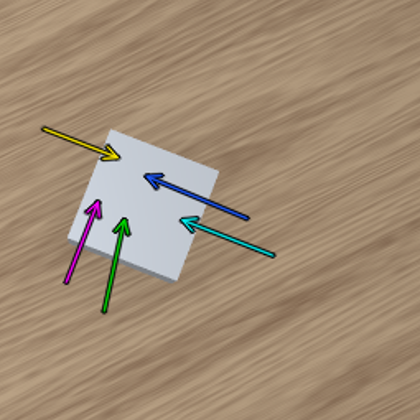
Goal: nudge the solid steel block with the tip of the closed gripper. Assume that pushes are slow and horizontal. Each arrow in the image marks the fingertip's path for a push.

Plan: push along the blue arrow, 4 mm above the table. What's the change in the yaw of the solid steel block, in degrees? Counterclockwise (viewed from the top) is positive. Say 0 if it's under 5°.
38

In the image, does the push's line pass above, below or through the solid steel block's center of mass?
Above it

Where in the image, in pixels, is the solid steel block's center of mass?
[141, 208]
